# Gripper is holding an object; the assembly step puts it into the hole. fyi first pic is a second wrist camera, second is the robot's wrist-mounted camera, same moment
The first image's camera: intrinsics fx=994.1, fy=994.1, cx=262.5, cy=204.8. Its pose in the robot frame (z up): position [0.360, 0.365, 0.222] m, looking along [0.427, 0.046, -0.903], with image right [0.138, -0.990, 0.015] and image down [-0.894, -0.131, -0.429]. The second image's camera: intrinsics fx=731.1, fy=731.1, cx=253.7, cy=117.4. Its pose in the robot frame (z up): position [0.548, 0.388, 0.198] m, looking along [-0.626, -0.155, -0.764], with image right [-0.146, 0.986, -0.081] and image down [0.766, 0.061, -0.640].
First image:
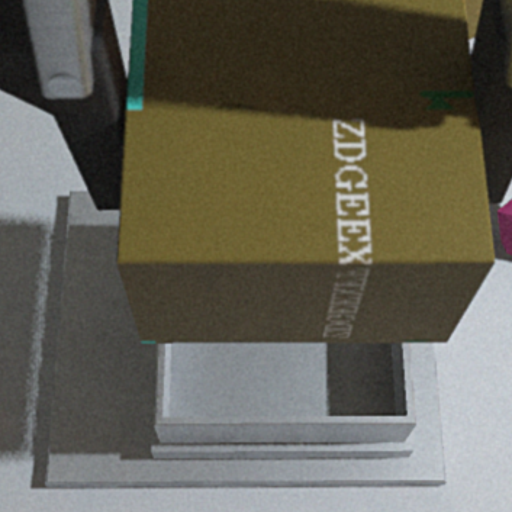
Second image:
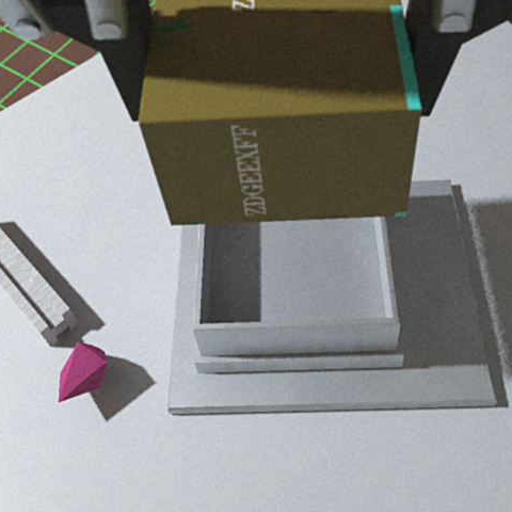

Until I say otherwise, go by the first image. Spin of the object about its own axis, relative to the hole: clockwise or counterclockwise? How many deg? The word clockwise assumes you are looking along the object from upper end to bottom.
0°
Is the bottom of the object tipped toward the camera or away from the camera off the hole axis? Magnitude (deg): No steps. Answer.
0°
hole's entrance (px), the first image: (283, 300)
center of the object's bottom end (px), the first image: (291, 205)
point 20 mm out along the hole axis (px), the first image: (286, 267)
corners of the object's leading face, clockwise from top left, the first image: (153, 83), (423, 83), (447, 343), (141, 343)
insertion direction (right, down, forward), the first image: [-0.02, 0.43, 0.90]
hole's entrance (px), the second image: (292, 236)
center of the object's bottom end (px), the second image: (284, 130)
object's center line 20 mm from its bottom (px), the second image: (280, 73)
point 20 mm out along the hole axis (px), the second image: (289, 199)
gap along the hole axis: 50.3 mm
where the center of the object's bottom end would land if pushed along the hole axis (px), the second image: (292, 236)
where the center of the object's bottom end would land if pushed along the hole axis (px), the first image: (282, 300)
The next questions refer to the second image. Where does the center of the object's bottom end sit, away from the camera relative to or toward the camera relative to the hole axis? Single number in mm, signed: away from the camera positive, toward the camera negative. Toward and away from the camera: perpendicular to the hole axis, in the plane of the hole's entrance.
0.0
